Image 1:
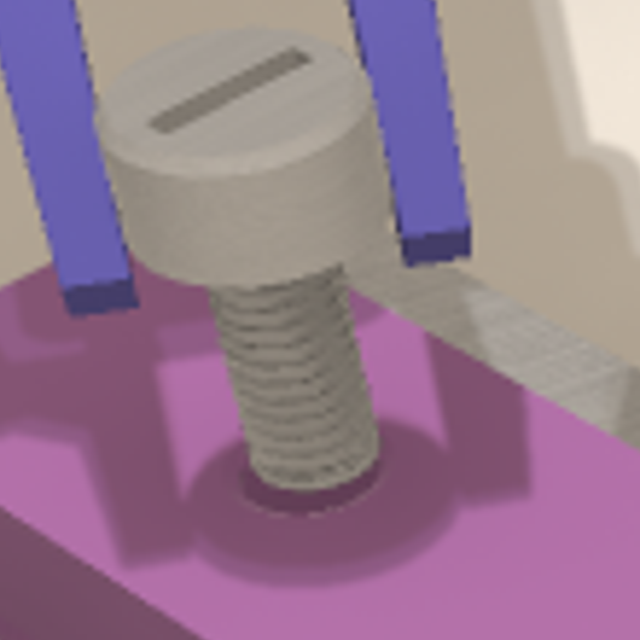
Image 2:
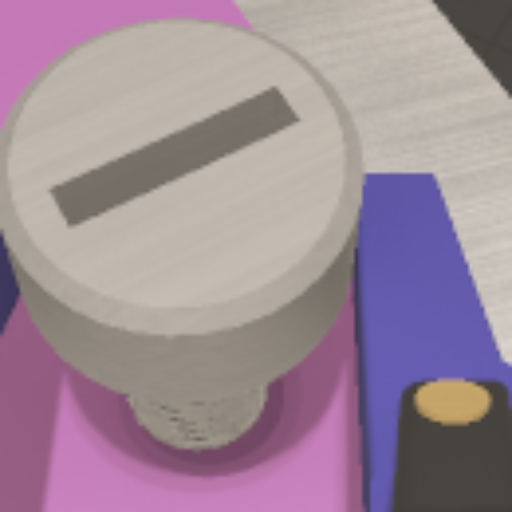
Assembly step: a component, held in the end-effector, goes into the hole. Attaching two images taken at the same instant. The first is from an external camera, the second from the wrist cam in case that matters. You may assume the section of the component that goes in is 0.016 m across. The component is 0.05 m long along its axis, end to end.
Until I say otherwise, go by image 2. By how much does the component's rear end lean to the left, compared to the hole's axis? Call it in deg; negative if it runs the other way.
-1
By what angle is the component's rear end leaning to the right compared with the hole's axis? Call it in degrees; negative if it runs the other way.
1
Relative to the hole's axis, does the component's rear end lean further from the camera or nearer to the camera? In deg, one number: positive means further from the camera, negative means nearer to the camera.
0
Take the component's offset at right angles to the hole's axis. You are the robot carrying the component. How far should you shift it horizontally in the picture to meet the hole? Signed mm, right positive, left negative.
+1.1 mm
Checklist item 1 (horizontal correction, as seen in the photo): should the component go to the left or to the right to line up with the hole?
Right
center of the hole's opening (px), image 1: x=308, y=465
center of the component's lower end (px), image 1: x=316, y=454
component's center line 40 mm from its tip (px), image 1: x=248, y=165
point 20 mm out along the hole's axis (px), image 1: x=278, y=324
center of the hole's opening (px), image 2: x=208, y=391
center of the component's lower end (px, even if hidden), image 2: x=197, y=387
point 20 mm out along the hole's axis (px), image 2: x=198, y=319
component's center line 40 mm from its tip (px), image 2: x=181, y=213
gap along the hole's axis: 1.3 mm
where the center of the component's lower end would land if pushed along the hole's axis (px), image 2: x=198, y=391
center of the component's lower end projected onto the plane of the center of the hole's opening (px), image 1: x=318, y=463
